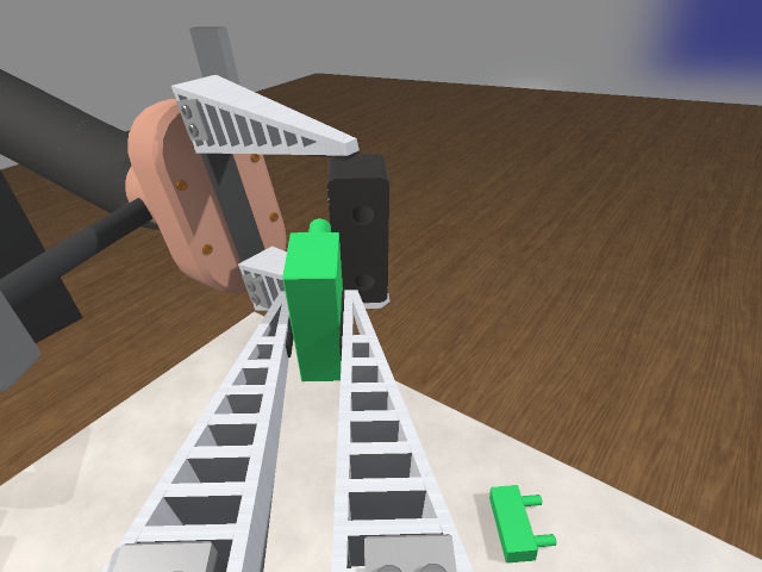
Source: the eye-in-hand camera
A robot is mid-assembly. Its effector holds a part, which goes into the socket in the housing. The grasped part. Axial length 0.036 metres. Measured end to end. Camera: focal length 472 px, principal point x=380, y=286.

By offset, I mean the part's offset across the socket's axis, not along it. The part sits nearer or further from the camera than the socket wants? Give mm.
Further, 2.7 mm.
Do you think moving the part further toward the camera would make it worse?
No
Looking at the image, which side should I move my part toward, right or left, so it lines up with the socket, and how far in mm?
Right, 14.4 mm
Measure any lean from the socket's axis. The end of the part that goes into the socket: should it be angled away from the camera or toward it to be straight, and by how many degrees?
Away from the camera, 4°
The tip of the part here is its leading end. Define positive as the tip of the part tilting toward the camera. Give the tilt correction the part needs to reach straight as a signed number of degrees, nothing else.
-4
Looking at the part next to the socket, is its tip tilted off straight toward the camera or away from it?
Its tip is tilted off toward the camera.
